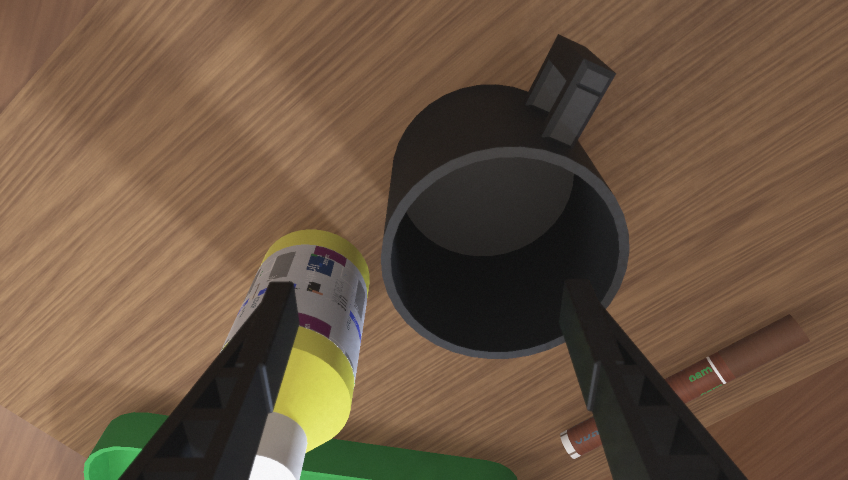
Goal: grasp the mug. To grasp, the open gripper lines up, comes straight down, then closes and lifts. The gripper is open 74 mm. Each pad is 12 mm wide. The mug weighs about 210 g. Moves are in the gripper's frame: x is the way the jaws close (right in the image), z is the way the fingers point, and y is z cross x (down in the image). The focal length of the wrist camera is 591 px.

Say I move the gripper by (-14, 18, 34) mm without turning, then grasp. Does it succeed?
No.
